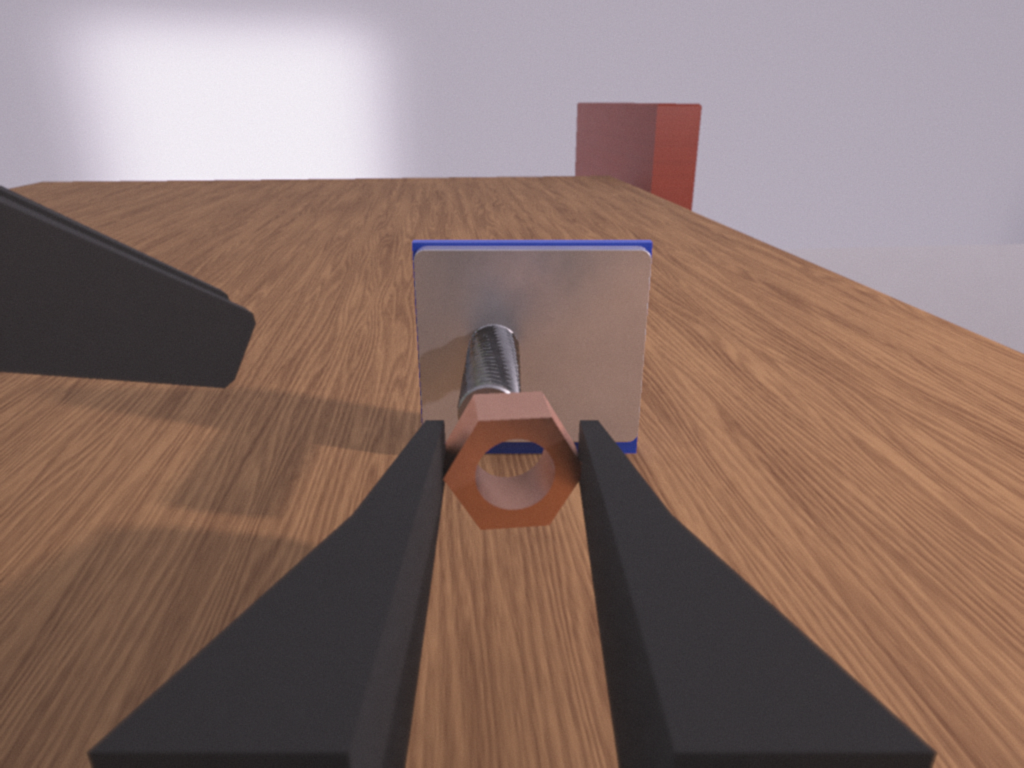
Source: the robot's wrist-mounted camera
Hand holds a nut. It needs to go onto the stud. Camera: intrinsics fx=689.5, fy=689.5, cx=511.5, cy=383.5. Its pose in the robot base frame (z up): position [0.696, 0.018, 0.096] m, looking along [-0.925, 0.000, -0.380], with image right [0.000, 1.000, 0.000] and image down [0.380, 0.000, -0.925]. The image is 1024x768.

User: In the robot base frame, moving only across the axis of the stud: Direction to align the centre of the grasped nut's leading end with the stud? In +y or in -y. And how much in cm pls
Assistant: -y, 0.59 cm
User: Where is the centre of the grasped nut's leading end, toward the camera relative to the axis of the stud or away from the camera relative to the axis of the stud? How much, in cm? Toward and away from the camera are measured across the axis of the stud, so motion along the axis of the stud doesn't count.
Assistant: away, 0.12 cm
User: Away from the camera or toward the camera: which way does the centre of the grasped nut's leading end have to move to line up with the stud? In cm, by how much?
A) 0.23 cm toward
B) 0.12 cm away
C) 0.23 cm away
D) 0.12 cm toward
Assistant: D
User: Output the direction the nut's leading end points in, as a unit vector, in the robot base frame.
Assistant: [-0.99, -0.12, 0.00]
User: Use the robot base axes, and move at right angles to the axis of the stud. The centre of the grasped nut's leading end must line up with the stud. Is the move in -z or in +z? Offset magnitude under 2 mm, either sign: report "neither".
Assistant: neither
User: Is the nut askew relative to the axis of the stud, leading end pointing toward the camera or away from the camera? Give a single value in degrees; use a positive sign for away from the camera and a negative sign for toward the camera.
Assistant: 0
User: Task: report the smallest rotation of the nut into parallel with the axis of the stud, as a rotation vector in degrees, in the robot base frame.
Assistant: [0, 0, -7]
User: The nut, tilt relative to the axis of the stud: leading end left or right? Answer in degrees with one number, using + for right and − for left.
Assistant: -7
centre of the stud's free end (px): x=488, y=415
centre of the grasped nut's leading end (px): x=508, y=445
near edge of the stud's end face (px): x=489, y=387
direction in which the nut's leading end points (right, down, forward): [-0.12, -0.38, 0.92]
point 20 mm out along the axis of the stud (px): x=486, y=445
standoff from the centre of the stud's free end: 1.69 cm
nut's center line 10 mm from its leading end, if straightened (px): x=507, y=462
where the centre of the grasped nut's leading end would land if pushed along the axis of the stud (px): x=508, y=419
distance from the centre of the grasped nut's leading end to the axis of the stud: 0.61 cm
